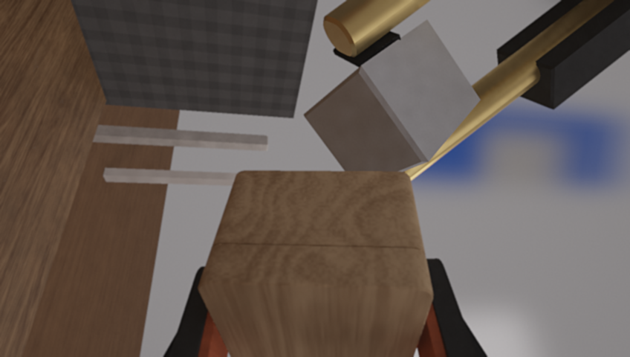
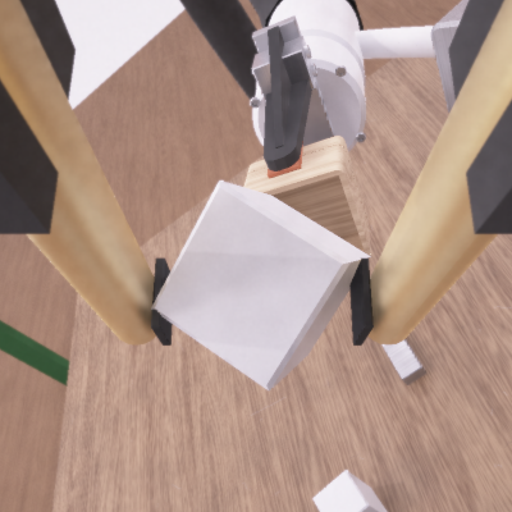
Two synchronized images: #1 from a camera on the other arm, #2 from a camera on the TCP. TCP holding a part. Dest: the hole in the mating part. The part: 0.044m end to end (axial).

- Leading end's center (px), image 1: (357, 137)
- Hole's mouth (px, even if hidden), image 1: (323, 229)
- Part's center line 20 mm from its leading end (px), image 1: (388, 109)
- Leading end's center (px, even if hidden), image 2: (291, 275)
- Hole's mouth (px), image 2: (306, 230)
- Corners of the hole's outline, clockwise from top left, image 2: (243, 203), (338, 174), (366, 256), (278, 278)
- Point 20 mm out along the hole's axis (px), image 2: (303, 263)
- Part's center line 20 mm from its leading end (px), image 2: (272, 279)
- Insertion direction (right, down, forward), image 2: [0.11, -0.65, 0.75]
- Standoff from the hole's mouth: 38.8 mm
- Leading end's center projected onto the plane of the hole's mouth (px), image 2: (298, 208)
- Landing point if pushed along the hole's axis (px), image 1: (361, 229)
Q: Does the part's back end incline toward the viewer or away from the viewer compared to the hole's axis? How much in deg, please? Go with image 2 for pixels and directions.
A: 32.4° toward
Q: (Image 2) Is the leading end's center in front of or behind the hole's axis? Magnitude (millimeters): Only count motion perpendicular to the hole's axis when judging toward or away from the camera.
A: 8.7 mm in front
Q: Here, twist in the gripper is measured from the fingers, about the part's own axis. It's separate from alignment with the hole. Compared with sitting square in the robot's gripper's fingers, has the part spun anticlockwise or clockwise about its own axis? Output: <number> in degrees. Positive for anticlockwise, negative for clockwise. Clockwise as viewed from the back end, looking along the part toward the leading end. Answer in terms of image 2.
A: -31.2
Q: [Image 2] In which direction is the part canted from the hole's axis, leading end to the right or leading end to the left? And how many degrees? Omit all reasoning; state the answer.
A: 12.8° right
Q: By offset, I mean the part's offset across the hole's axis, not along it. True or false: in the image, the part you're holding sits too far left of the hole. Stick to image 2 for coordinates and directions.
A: True
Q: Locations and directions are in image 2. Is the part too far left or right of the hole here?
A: left
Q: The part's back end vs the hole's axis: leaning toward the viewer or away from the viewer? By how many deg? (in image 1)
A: 1.1° toward
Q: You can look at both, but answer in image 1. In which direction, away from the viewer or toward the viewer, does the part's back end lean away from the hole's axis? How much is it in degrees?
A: 1.1° toward
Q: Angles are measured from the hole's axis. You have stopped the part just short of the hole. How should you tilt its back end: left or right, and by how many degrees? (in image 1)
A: Left, 34.6°
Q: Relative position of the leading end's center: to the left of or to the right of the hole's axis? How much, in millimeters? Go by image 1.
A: 9.4 mm right
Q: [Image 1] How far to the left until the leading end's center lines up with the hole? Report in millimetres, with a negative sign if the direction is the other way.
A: +9.4
